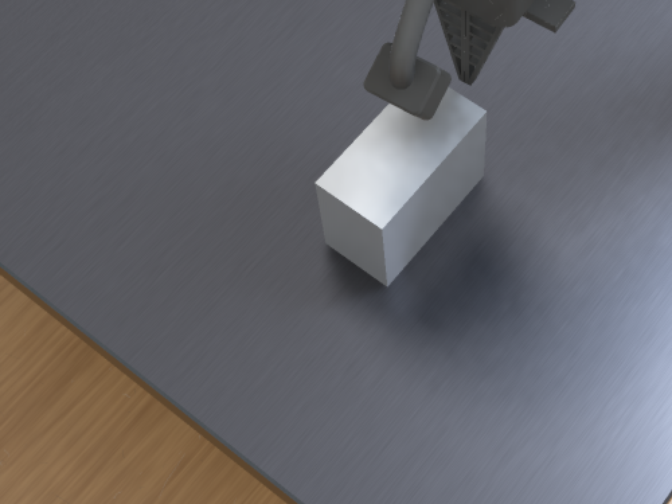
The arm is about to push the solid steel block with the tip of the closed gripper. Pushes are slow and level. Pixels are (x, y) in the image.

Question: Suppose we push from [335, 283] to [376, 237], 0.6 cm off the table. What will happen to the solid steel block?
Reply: It slides along with almost no turn.
